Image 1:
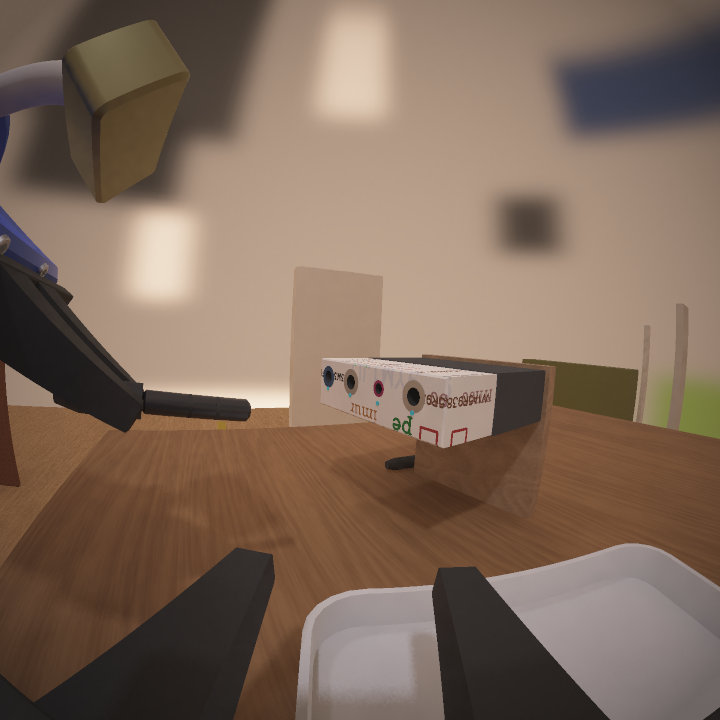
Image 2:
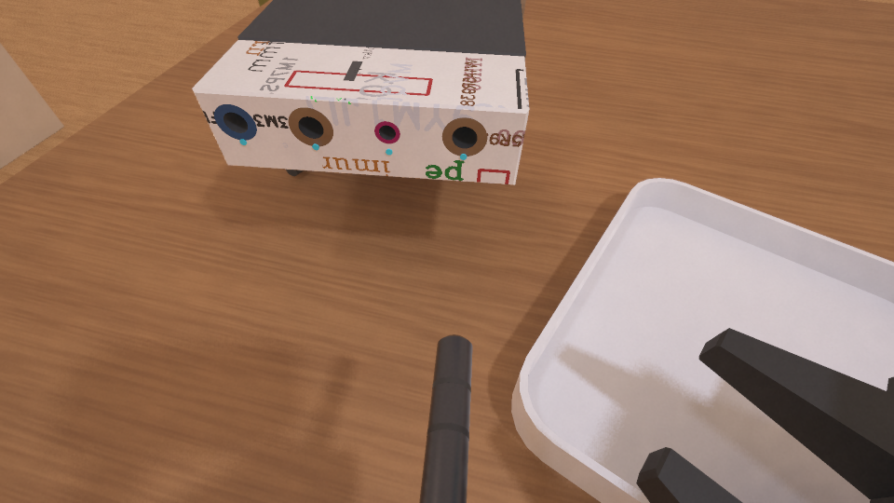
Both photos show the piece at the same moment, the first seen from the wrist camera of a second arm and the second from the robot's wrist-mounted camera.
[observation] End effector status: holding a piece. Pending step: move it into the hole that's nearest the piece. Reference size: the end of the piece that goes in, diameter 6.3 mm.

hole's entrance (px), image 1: x=413, y=396
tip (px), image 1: x=248, y=410
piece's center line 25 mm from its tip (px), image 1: x=160, y=403
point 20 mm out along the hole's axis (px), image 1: x=371, y=400
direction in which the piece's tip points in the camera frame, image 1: [0.81, 0.12, 0.57]
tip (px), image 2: x=455, y=342
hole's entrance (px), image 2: x=464, y=137
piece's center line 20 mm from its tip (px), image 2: x=446, y=456
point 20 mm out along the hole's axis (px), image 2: x=460, y=184
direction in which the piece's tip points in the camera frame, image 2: [0.08, -0.67, 0.74]
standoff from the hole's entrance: 63.7 mm
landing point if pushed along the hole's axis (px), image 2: x=470, y=138
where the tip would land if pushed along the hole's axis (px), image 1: x=416, y=397
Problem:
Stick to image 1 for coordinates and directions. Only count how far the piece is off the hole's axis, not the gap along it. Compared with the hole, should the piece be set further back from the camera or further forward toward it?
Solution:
Further back
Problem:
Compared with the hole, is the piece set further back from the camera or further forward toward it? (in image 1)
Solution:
Further forward
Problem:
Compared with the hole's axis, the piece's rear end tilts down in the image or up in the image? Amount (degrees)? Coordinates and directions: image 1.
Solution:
up, 7°
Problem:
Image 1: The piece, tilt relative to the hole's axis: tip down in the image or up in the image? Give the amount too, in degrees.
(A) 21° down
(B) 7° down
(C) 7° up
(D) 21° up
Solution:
B
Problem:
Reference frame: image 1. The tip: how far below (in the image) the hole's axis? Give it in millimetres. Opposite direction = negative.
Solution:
+0.3
